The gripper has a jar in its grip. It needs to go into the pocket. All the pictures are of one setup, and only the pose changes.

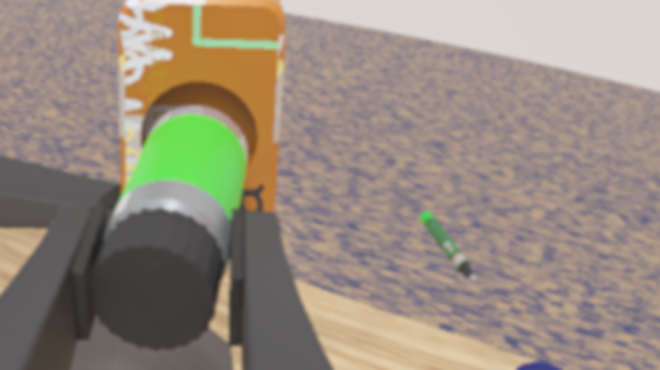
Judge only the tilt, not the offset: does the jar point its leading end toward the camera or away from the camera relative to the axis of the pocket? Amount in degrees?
Toward, 5°
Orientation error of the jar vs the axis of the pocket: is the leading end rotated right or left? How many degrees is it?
Right, 5°
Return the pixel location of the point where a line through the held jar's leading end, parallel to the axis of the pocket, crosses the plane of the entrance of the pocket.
(198, 146)
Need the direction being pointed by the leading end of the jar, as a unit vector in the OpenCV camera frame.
[0.07, -0.48, 0.87]

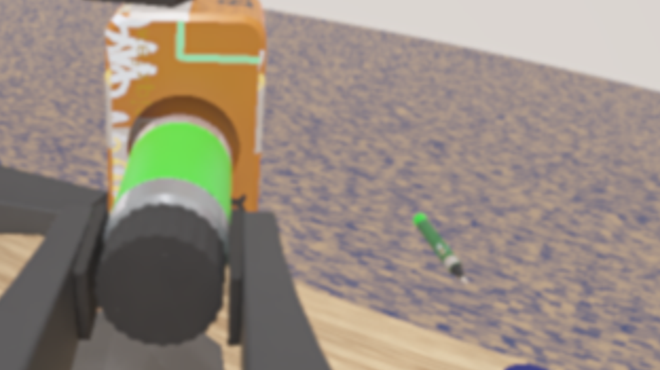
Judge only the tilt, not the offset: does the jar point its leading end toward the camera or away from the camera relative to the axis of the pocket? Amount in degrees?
0°
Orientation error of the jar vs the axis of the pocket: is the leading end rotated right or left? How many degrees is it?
0°
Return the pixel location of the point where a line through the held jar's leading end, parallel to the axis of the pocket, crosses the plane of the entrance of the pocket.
(183, 148)
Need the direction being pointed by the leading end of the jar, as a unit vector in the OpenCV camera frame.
[-0.03, -0.42, 0.91]

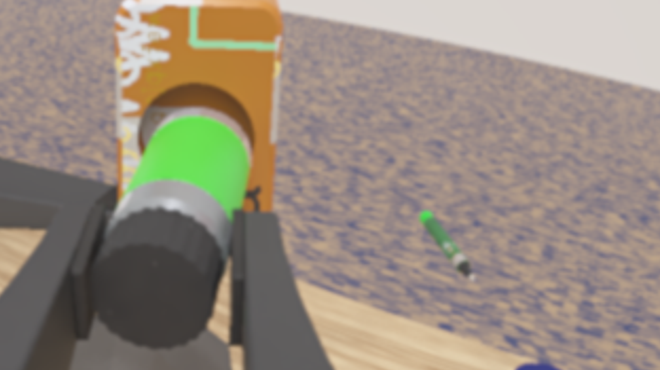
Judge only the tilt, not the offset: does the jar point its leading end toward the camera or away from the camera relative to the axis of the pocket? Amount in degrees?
Toward, 4°
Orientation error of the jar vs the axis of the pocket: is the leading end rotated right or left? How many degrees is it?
Right, 6°
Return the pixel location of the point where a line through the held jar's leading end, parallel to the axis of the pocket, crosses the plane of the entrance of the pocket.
(202, 149)
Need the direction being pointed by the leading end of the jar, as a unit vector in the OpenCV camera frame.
[0.08, -0.47, 0.88]
